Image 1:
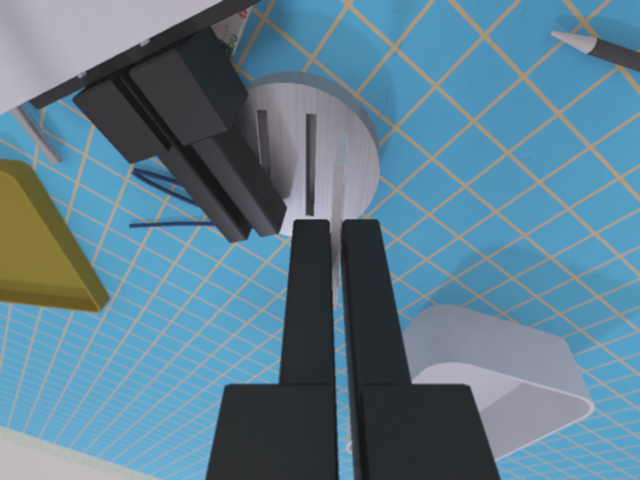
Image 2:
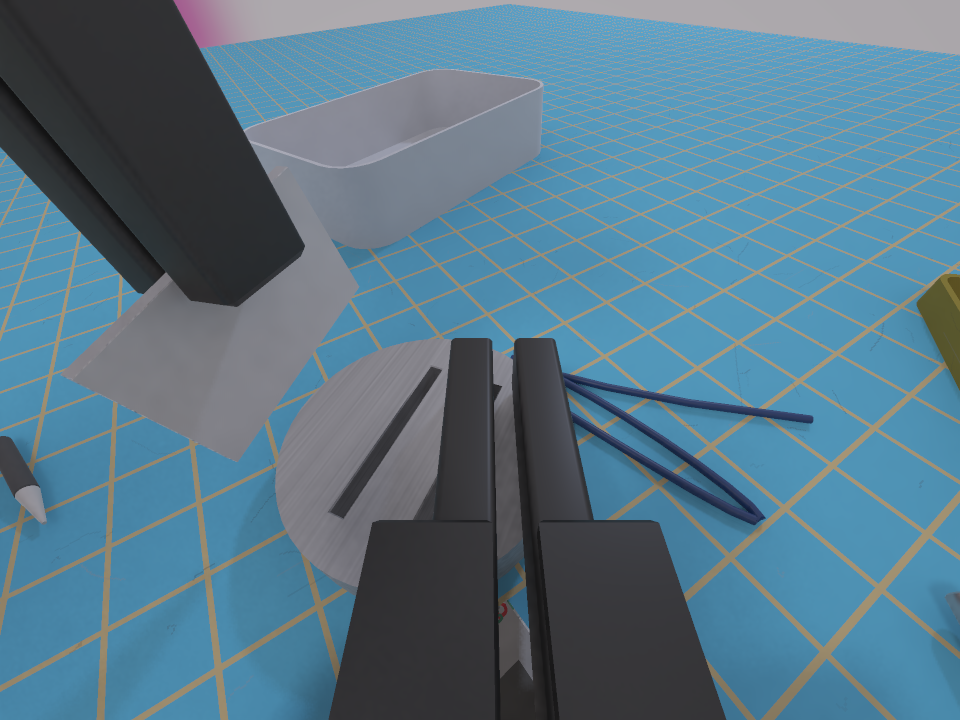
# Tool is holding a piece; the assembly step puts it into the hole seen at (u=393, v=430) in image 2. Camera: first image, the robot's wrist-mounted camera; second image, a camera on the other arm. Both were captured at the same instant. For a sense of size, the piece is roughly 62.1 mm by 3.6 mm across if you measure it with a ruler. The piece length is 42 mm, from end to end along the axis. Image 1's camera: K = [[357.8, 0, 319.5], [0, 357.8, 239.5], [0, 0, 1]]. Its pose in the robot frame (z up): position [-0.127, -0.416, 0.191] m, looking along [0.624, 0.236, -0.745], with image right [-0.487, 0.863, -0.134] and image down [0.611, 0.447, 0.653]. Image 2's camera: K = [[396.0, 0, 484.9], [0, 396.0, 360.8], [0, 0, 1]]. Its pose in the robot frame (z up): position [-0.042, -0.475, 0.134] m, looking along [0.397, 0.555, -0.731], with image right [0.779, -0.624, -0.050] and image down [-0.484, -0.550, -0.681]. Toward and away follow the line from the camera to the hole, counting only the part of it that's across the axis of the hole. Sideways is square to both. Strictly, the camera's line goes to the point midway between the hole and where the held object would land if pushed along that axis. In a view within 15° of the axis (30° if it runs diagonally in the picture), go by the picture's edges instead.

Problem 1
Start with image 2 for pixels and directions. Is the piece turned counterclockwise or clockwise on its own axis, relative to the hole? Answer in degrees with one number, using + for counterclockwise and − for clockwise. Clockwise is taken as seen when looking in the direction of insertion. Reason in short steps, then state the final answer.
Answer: Across its leading end, its midline runs from (233, 460) to (355, 286)
Matched to the hole, that would run from (230, 459) to (357, 286)
So it's rolled about 2° counterclockwise
So: 2
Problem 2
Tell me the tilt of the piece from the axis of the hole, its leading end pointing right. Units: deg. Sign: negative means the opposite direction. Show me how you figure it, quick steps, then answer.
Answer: Leading end at (301, 362)
20 mm back along its center line: (259, 319)
If it were straight, that would be at (271, 309)
The difference has a component of 15.0 px left
At about 4.3 px/mm, that's 15.0 / 4.3 = 3.5 mm
Its back end leans asin(3.5 / 20) = 10° that way, so its leading end points right
So: 10
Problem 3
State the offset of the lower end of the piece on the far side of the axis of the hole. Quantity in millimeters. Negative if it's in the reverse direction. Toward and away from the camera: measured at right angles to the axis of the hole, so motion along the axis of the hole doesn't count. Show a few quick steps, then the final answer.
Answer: Image 2: leading end at (301, 362), hole at (393, 430)
Image 1: leading end at (340, 200), hole at (310, 170)
Let g be the gap along the axis, d the offset away from image 2's camera, and s the offset to the right in image 2
s ≈ -15.8 mm
In image 2 it looks 28.9 mm out along the axis: 0.59 g + 0.8 d + 0.07 s = 28.9
In image 1 it looks 17.7 mm across the axis (right is positive): 0.94 d - 0.35 s = 17.7
Solving: g = 33.3 mm, d = 12.9 mm
So: 12.9
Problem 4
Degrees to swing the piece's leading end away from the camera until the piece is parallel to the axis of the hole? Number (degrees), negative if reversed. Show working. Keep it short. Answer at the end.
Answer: Leading end at (301, 362)
20 mm back along its center line: (259, 319)
If it were straight, that would be at (271, 309)
The difference has a component of 3.7 px towards the camera
At about 2.23 px/mm, that's 3.7 / 2.23 = 1.7 mm
Its back end leans asin(1.7 / 20) = 5° that way, so its leading end points away from the camera
So: -5
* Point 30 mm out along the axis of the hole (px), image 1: (300, 201)
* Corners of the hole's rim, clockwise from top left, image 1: (305, 114), (315, 114), (313, 216), (305, 215)
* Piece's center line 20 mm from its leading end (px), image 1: (338, 219)
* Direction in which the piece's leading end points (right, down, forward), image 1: [0.10, -0.50, 0.86]
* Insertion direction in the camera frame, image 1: [0.13, -0.65, 0.74]
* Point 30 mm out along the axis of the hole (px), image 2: (370, 374)
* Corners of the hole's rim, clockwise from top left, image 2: (430, 365), (441, 369), (343, 517), (329, 511)
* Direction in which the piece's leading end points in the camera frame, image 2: [0.15, 0.54, 0.82]
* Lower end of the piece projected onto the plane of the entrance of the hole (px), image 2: (338, 425)
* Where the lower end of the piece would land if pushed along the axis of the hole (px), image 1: (346, 164)
